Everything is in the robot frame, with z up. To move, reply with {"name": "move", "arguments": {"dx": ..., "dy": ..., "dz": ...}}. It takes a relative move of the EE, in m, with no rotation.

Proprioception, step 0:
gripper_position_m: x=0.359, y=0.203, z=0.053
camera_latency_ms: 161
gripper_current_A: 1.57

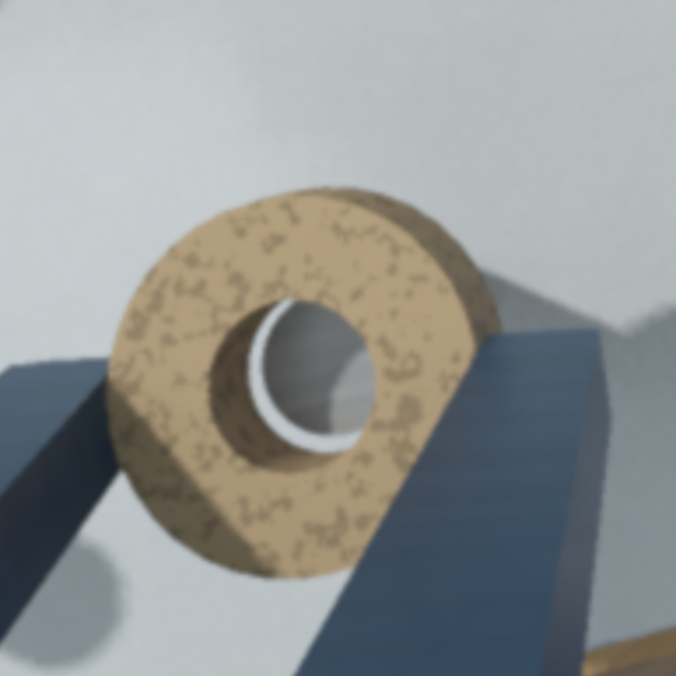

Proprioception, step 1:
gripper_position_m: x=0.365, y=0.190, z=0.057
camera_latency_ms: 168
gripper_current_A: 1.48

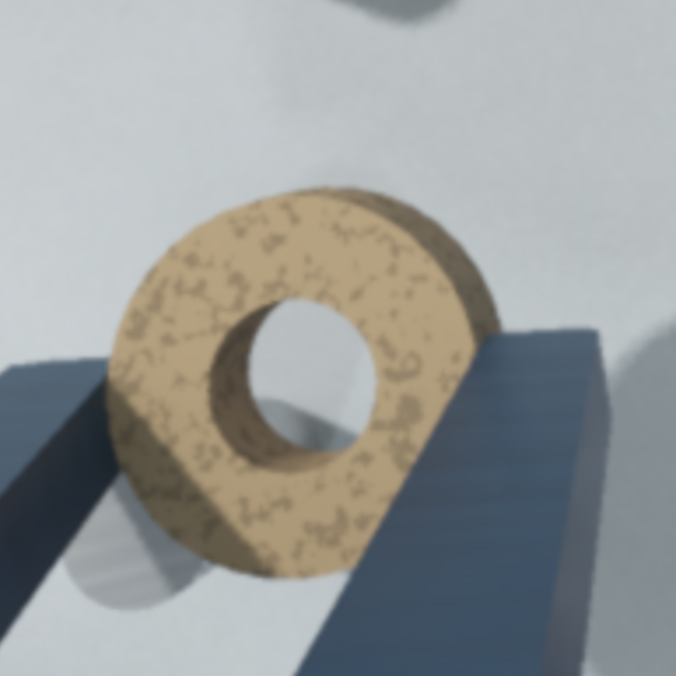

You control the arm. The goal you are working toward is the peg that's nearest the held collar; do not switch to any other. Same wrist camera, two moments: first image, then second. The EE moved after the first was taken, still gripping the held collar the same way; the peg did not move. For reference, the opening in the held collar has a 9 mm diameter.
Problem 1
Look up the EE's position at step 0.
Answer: x=0.359, y=0.203, z=0.053
